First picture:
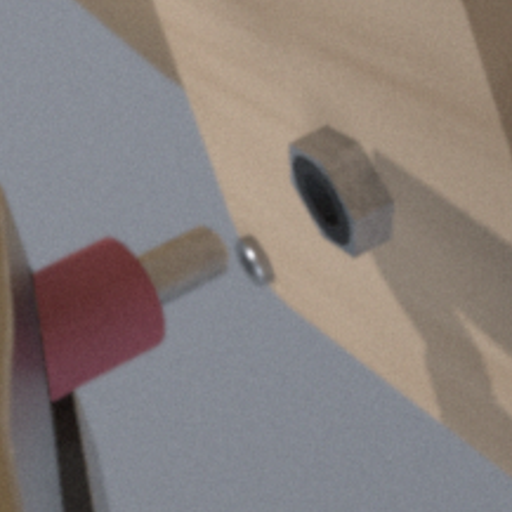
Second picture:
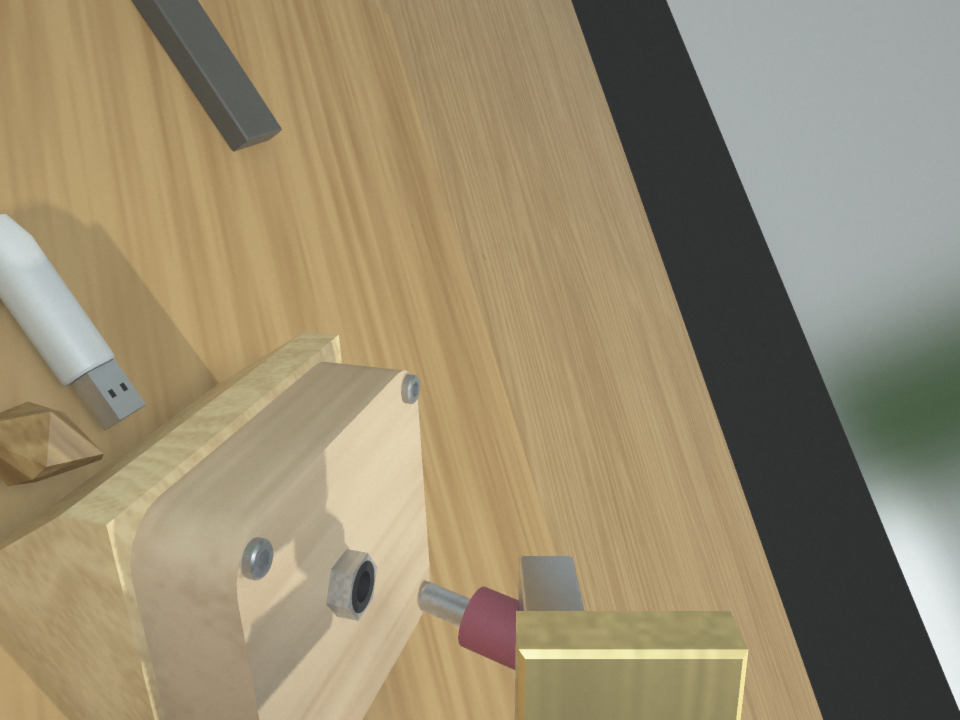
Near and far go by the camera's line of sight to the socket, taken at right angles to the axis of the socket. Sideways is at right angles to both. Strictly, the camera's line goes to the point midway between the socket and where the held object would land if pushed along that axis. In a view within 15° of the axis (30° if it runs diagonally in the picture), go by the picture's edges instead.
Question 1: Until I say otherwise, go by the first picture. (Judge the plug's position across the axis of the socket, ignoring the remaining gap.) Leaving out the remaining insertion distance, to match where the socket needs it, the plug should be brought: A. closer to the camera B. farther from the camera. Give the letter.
A
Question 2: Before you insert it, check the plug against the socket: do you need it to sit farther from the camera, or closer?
Closer
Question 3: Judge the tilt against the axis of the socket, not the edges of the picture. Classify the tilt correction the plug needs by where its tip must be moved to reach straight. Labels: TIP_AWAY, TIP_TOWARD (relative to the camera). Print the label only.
TIP_TOWARD
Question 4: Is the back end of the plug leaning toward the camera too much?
Yes
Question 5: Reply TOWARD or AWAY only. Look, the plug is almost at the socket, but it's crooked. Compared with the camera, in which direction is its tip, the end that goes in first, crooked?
AWAY
